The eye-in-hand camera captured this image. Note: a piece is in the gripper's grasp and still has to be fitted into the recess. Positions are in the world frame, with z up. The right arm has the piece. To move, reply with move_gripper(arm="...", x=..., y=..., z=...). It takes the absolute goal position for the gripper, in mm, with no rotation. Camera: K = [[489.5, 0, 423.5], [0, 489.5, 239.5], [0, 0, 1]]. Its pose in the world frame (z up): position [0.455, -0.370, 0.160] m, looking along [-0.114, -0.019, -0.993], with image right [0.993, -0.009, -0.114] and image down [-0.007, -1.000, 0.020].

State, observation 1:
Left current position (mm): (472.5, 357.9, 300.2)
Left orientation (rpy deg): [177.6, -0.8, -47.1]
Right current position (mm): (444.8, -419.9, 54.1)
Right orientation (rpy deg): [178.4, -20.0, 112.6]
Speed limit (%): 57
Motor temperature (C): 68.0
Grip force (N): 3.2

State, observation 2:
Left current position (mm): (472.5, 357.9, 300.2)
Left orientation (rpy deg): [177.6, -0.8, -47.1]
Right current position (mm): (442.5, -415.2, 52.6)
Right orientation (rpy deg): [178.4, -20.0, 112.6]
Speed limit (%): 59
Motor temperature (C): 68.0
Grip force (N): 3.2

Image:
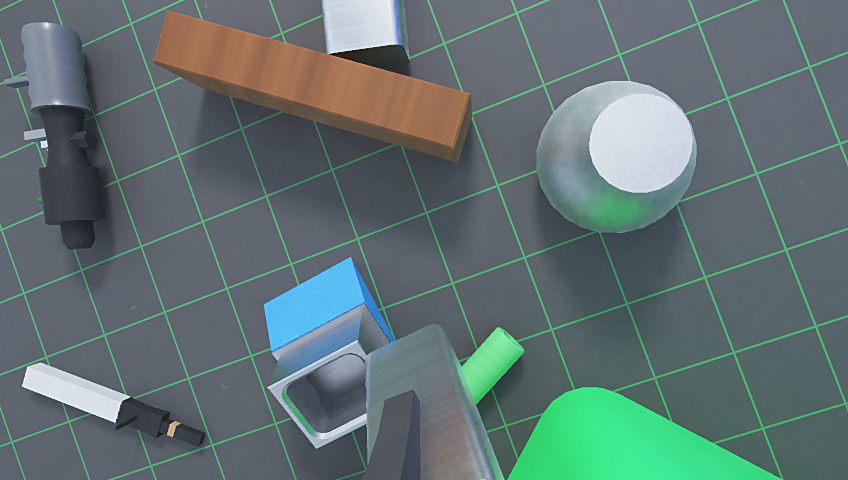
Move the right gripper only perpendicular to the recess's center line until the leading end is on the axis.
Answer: move_gripper(arm="right", x=419.7, y=-426.4, z=52.9)
